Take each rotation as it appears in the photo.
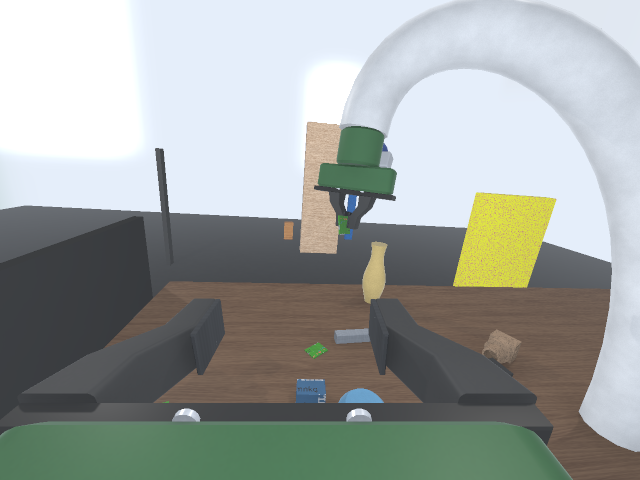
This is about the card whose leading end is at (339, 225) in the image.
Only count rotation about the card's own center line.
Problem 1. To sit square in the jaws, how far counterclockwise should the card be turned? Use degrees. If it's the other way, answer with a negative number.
-14
